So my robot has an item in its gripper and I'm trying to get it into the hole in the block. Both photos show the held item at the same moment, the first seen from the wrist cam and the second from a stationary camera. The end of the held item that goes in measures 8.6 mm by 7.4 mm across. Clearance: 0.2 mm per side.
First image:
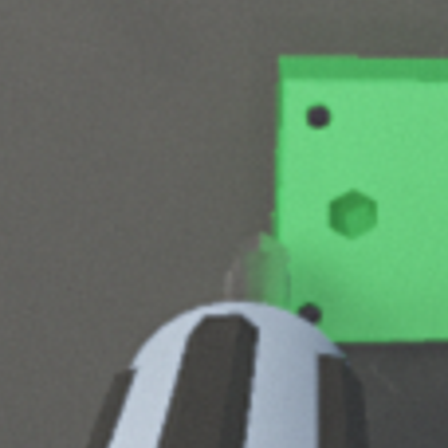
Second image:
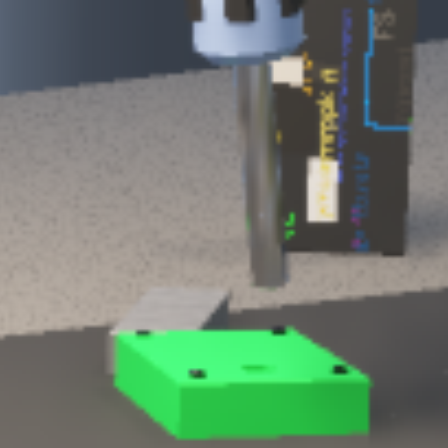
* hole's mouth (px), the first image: (352, 214)
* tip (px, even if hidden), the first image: (261, 260)
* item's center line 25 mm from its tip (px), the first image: (254, 317)
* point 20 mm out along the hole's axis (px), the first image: (367, 269)
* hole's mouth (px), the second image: (258, 369)
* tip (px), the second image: (271, 284)
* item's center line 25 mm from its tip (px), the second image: (261, 178)
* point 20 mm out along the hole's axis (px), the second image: (262, 285)
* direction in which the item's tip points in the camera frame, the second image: [0.08, 0.94, 0.33]
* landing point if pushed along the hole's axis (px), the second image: (267, 383)
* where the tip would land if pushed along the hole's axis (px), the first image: (255, 198)

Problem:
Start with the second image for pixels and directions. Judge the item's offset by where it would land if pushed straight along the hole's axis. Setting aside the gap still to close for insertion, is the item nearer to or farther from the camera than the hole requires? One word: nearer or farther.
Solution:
nearer

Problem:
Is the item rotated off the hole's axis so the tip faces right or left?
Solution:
right

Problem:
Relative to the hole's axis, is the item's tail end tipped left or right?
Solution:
left

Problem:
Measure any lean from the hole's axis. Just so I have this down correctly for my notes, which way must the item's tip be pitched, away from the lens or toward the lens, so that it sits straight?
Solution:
Toward

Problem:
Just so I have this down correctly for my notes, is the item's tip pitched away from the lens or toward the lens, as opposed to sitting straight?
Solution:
Away
